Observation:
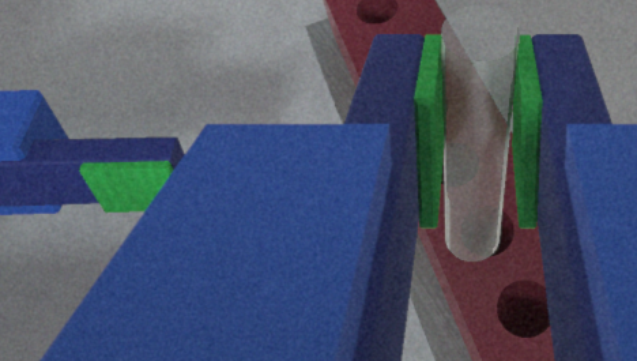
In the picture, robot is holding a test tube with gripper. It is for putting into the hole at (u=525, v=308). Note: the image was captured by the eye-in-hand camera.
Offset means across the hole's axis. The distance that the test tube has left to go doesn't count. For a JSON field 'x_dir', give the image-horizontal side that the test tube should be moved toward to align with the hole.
right

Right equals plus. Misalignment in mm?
-10.2 mm

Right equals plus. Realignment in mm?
10.2 mm

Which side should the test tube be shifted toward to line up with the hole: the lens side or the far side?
the lens side

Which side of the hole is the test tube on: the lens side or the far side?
the far side

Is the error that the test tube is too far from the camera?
Yes

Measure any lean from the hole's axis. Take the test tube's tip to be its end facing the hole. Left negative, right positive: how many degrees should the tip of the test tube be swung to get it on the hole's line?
4°

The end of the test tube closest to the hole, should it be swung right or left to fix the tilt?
It should be swung right.

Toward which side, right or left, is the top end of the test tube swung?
right

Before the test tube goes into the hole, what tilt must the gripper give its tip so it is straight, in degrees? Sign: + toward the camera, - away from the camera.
-3°

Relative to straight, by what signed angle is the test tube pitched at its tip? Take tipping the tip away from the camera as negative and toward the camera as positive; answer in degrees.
+3°

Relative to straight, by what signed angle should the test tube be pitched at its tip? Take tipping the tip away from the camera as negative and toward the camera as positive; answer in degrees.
-3°
